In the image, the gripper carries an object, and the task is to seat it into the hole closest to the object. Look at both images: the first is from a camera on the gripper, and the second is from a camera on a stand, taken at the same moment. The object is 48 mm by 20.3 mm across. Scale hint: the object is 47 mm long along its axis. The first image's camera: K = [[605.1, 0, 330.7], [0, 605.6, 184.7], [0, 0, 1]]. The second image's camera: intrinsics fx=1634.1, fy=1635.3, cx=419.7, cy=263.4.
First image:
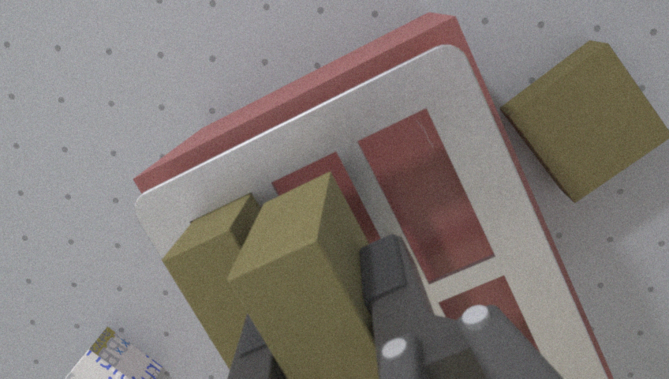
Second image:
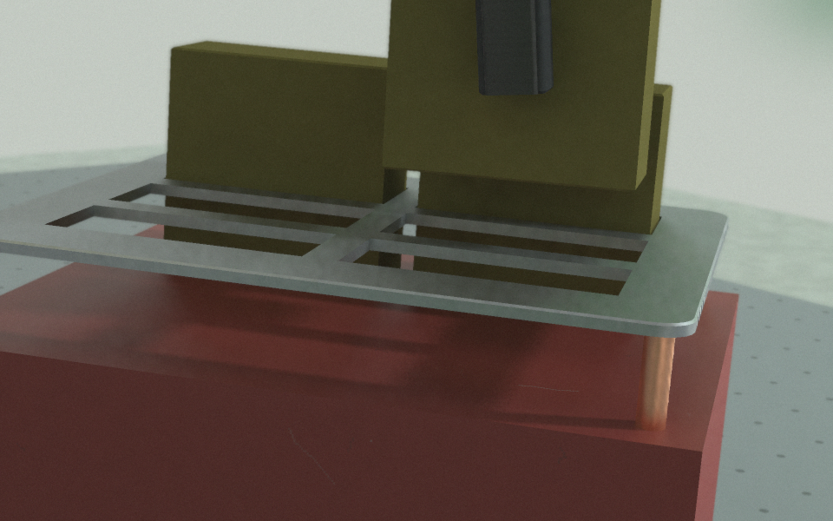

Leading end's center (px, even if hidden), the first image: (337, 260)
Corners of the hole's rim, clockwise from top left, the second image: (379, 231), (406, 212), (648, 241), (636, 262)
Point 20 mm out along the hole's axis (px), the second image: (524, 133)
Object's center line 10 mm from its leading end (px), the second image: (519, 120)
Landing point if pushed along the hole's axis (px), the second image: (510, 234)
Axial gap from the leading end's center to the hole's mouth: 12.2 mm
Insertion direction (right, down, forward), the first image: [0.06, -0.29, 0.96]
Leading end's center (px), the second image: (515, 172)
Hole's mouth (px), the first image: (341, 238)
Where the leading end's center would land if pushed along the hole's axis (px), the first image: (339, 244)
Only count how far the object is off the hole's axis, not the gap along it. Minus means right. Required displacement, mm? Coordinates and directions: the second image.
-1.1 mm
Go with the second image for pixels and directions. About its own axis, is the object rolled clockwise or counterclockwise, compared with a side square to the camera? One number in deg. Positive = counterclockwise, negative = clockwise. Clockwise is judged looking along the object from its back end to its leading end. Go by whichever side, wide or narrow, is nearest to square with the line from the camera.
-9
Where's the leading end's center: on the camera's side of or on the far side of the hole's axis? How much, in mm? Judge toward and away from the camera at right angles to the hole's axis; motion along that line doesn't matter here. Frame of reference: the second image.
1.3 mm to the far side
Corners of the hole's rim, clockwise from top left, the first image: (270, 182), (336, 151), (409, 293), (346, 319)
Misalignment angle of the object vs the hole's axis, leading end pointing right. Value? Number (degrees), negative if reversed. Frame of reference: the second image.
1
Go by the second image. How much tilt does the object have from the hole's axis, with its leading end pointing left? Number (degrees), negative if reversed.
-1
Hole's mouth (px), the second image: (516, 236)
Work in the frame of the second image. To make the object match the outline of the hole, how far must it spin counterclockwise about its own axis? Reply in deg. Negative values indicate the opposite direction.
0
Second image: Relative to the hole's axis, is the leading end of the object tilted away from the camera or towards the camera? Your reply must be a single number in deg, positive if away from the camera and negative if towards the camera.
0
